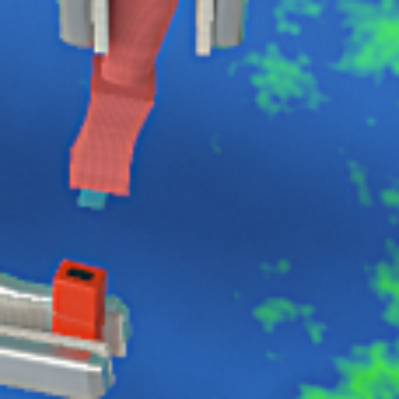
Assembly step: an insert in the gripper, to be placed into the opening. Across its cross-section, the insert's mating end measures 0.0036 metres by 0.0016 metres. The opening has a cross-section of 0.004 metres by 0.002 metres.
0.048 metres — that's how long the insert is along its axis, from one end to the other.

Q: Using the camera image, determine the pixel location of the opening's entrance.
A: [80, 274]
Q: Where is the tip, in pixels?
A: [91, 203]
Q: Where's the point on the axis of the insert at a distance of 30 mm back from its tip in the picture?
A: [134, 36]
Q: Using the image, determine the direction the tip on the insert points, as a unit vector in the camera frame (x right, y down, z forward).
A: [-0.23, 0.66, 0.72]
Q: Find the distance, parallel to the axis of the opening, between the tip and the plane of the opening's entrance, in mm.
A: 14.3 mm
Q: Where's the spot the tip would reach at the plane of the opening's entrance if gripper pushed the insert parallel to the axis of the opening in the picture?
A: [89, 273]
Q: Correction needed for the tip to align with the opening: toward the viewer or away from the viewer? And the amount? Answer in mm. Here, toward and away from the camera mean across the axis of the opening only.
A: toward, 0.2 mm
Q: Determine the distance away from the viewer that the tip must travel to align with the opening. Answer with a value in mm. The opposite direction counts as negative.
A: -0.2
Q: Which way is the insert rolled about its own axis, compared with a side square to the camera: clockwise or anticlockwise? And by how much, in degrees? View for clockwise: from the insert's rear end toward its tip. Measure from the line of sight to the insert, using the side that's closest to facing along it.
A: Can't tell exactly from this view: probably between 18.0 degrees clockwise and 29.0 degrees anticlockwise. A closer look or another angle would help.
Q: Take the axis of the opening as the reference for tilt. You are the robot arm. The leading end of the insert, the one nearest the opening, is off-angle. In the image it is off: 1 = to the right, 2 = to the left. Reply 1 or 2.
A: 2
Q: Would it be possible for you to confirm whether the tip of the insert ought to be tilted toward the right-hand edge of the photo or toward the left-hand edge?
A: It ought to be tilted toward the right-hand edge.
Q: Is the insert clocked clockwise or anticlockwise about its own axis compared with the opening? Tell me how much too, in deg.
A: Hard to tell from this view: probably between 11.0 degrees clockwise and 36.0 degrees anticlockwise. I'd look again from closer, or from another side.
